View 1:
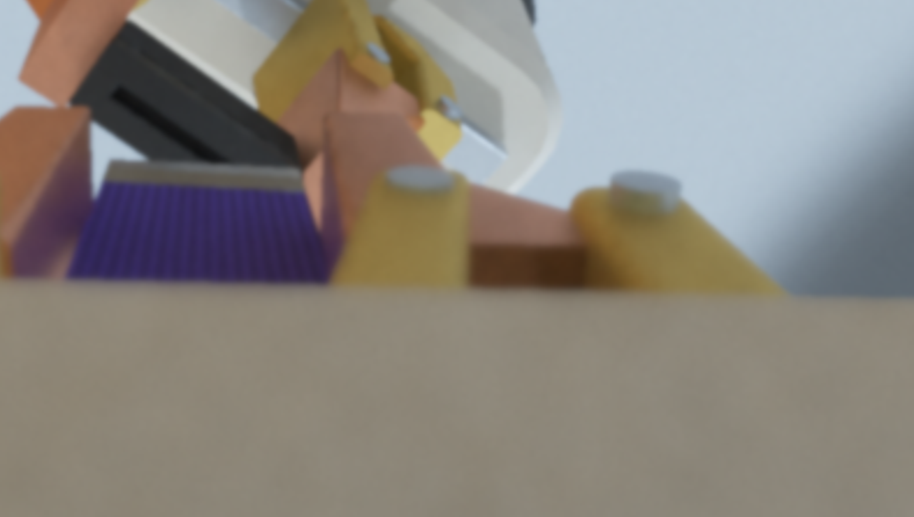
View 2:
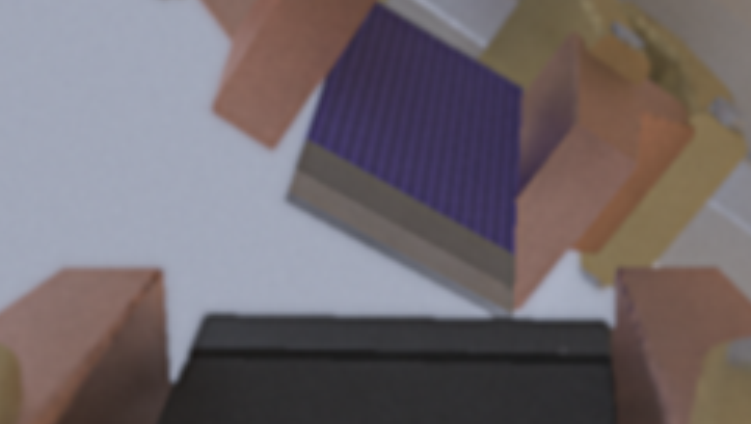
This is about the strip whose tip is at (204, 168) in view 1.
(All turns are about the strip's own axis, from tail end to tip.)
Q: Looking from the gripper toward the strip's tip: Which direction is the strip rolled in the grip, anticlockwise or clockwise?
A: Clockwise

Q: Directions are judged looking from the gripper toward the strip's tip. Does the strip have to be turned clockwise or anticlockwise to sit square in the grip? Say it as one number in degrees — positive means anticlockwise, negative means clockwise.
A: 2.9

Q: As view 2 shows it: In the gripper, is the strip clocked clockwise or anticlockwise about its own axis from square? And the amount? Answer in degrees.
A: Anticlockwise, 2.9 degrees

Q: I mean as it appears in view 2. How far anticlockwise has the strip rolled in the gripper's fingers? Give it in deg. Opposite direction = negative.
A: 2.9

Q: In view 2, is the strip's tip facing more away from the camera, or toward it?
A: Toward
